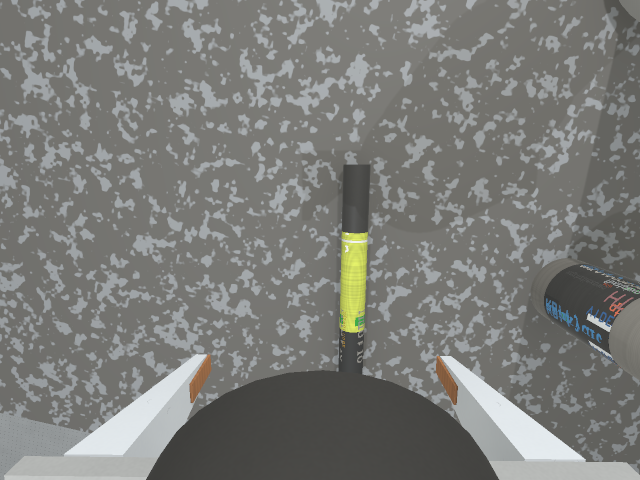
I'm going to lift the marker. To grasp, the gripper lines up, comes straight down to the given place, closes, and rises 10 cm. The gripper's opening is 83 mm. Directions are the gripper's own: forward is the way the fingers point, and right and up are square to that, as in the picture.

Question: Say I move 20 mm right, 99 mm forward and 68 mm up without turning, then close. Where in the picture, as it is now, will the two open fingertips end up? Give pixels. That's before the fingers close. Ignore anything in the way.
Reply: [287, 172] and [426, 172]

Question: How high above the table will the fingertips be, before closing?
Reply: 8 mm

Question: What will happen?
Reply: It's held firmly, and lifts cleanly.

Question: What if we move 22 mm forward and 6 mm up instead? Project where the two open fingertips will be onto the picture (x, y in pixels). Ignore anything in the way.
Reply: [225, 322] and [420, 323]

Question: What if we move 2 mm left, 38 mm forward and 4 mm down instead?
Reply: [230, 329] and [406, 330]
